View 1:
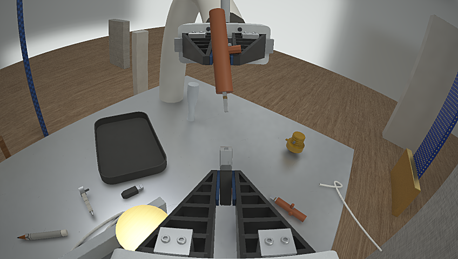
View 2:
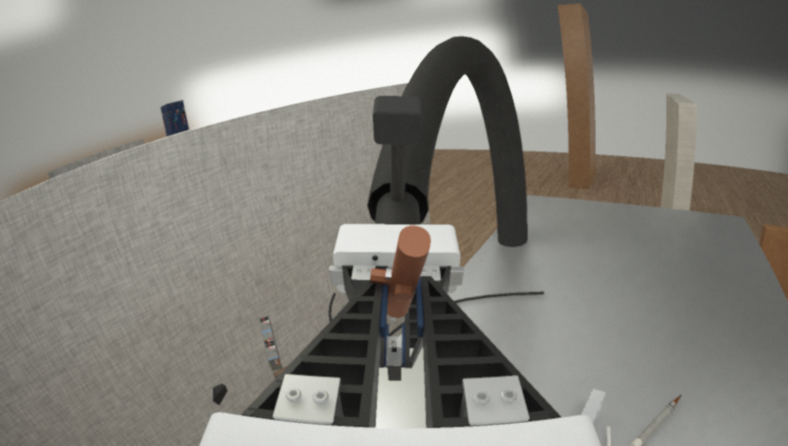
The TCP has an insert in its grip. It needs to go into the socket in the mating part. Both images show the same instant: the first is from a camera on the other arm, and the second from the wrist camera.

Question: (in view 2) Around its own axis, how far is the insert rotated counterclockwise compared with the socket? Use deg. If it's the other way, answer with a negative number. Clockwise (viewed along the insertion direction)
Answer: -5
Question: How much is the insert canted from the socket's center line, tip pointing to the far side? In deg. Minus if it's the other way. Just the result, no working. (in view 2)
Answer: +9
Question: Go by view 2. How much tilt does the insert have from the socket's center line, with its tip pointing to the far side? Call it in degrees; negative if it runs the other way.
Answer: +9
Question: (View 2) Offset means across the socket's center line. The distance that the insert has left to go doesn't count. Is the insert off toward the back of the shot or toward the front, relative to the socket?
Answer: Toward the back
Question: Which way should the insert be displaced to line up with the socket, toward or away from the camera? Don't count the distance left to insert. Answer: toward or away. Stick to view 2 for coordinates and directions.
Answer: toward
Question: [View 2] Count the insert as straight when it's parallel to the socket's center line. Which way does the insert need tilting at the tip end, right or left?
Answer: Right
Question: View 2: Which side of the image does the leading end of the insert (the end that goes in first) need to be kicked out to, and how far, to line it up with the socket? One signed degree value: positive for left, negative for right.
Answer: -6°
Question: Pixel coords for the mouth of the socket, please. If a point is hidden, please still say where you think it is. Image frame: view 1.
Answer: (226, 148)
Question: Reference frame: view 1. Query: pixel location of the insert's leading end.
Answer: (226, 112)
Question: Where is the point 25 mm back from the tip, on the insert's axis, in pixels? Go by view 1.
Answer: (223, 77)
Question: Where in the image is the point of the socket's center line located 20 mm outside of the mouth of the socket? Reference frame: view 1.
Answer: (226, 122)
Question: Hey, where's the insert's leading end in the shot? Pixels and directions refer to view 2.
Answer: (394, 315)
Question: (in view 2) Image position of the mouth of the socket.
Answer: (394, 346)
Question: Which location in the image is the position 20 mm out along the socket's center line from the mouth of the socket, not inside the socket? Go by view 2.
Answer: (393, 331)
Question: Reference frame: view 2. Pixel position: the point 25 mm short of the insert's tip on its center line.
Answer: (399, 297)
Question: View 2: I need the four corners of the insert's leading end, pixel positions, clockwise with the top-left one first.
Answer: (392, 308), (397, 309), (395, 321), (391, 320)
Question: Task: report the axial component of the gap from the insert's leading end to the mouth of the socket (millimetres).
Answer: 27.9 mm
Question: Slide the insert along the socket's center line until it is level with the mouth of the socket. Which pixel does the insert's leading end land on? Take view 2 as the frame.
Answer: (394, 337)
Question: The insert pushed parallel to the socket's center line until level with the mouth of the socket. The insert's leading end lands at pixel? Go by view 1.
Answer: (226, 150)
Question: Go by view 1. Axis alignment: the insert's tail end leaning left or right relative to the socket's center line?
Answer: left
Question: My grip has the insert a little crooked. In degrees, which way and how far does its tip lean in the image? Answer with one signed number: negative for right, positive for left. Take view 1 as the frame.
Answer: -6°
